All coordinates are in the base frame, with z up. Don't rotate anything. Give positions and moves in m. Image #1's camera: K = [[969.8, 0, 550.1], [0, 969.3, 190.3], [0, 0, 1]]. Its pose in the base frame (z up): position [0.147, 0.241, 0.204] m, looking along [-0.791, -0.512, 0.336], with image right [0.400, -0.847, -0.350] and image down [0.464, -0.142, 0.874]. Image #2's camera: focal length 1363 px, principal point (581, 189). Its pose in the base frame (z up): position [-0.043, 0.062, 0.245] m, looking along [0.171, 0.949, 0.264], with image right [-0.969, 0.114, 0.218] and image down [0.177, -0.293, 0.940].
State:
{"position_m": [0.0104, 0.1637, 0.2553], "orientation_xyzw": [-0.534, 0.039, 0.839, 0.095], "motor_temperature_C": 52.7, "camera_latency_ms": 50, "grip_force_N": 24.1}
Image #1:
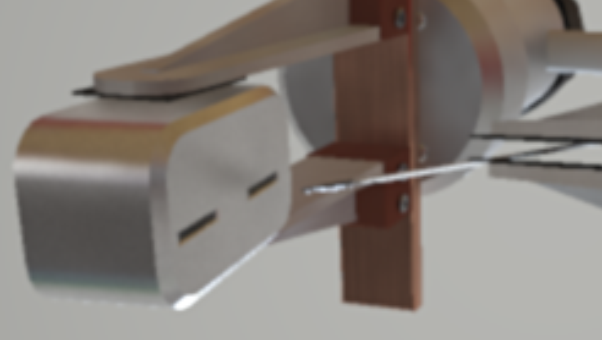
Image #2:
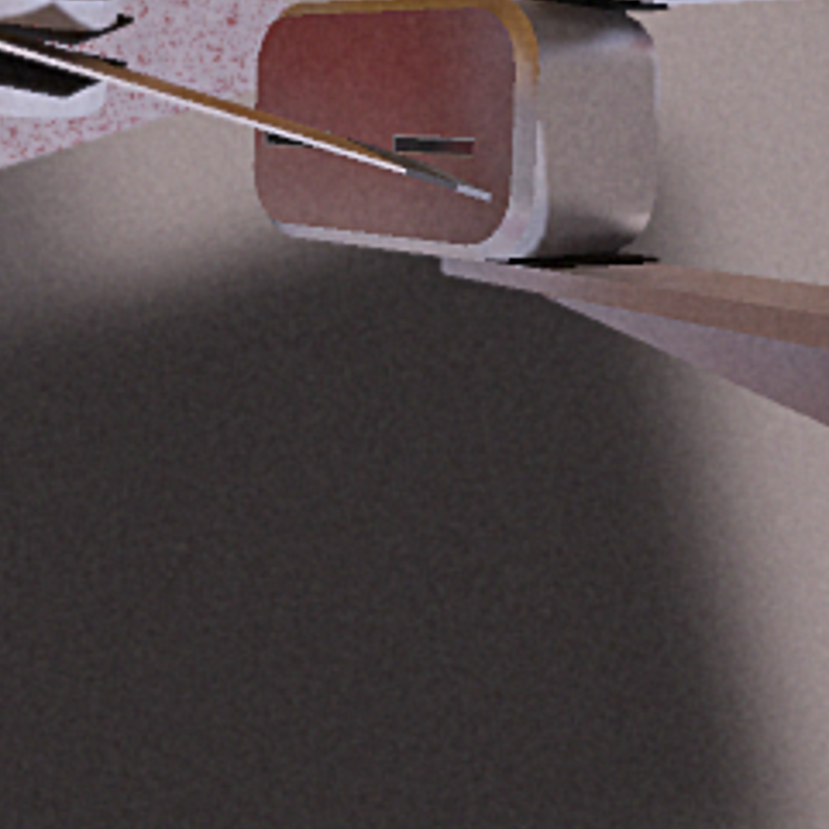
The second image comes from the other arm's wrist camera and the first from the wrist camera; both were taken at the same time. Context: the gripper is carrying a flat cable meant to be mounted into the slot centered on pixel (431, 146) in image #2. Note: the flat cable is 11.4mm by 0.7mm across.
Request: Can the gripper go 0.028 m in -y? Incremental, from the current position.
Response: [0.0000, -0.0280, 0.0000]
